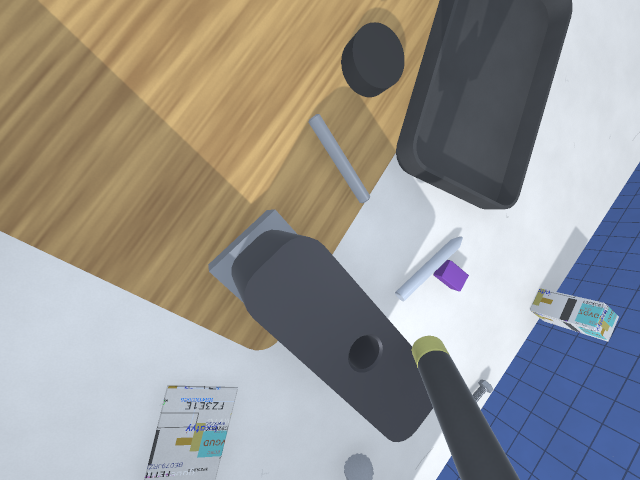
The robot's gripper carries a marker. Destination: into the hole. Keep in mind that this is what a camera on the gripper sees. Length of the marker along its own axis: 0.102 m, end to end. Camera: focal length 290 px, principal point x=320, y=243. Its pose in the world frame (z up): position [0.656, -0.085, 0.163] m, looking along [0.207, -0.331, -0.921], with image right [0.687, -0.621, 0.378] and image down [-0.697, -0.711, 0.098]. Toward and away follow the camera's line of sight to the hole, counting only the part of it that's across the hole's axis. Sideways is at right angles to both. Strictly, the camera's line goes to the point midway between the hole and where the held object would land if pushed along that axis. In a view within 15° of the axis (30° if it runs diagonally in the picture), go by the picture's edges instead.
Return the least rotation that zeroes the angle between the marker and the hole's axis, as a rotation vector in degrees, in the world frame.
[7, 26, 0]
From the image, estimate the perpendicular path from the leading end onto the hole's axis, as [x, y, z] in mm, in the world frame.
[-20.0, 18.8, 0.0]
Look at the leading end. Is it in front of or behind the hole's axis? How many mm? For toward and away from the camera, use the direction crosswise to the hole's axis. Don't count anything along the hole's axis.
22 mm behind
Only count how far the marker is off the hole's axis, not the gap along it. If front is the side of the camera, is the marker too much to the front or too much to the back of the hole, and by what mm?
Too much to the back, 22 mm.
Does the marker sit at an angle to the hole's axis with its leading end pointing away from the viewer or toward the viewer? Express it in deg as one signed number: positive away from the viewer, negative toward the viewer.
12
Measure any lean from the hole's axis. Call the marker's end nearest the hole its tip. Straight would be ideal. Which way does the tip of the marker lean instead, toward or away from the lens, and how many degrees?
Away from the lens, 12°
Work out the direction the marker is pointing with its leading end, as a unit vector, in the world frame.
[0.44, -0.11, -0.89]
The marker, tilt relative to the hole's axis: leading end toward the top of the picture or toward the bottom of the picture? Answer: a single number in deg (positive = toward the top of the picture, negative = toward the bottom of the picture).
25
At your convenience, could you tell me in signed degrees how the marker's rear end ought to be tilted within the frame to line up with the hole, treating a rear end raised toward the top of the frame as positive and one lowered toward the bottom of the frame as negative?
+25°
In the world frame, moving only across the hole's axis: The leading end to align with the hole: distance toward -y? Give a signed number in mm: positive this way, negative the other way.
-19
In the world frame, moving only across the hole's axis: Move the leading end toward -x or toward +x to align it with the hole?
-x
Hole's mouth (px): x=365, y=353
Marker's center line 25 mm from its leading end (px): x=449, y=395
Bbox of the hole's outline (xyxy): [350, 336, 380, 370]
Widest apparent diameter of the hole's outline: 36 px
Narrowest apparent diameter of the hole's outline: 28 px
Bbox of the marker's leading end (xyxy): [413, 336, 440, 358]
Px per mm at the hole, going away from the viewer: 2.0
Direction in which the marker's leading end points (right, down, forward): [0.04, -0.31, 0.95]
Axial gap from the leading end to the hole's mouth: 5 mm
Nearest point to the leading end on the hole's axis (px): x=372, y=358
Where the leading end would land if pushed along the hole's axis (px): x=419, y=343
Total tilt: 27 degrees
